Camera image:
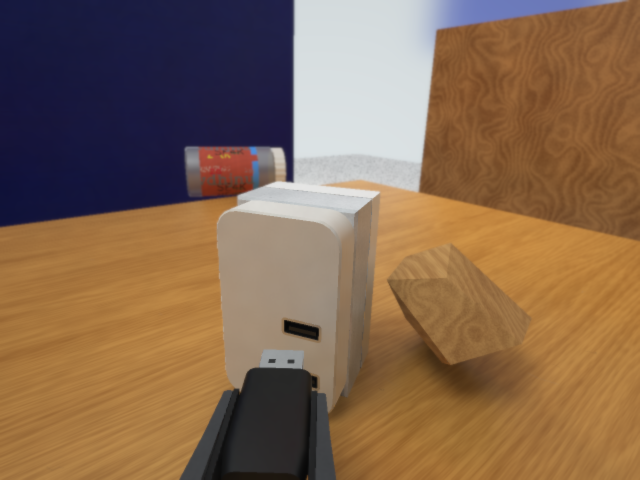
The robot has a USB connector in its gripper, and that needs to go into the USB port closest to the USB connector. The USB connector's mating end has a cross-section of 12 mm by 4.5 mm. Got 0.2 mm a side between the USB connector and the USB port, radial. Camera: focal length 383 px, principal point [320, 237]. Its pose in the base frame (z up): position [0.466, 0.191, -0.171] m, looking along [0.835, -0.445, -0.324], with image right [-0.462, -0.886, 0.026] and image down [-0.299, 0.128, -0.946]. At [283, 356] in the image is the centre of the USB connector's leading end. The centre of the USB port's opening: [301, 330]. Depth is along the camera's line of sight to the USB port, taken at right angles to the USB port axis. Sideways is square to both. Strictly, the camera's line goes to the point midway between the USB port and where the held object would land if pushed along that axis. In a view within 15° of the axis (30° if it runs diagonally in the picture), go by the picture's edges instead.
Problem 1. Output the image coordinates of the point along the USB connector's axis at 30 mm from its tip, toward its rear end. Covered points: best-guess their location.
[270, 436]

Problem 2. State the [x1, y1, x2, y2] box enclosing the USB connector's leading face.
[263, 348, 303, 363]

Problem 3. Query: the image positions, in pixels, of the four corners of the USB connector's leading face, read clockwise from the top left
[263, 348], [303, 350], [303, 363], [263, 361]

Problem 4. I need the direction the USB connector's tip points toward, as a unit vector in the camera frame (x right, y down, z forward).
[0.01, -0.30, 0.95]

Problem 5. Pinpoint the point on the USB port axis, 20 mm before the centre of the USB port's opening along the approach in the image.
[271, 366]

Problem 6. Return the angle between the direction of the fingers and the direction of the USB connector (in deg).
0 deg

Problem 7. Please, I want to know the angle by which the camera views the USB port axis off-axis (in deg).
40 deg

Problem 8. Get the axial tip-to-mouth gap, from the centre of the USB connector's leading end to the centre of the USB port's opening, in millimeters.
12.6 mm

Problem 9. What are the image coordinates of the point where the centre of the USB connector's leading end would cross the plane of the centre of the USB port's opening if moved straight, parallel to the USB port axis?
[300, 334]

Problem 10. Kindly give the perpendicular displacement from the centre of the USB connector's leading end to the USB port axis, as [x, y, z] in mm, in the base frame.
[0.0, 0.0, 1.5]

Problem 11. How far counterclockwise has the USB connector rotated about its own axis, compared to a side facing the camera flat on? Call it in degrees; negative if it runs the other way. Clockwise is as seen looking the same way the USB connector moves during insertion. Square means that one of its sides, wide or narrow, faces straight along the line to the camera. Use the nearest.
8

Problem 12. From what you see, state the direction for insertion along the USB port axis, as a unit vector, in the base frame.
[0.66, -0.75, 0.00]

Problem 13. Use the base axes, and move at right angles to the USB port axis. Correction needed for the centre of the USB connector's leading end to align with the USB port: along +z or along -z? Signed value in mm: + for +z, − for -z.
1.5

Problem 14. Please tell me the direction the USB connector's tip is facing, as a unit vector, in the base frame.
[0.88, -0.47, -0.03]

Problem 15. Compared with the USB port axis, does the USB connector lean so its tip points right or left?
left

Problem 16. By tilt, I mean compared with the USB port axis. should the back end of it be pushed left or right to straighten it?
left

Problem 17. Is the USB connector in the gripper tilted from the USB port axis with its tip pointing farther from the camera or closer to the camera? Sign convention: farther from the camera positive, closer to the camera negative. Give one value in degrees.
13

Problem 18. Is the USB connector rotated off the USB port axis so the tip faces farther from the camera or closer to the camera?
farther
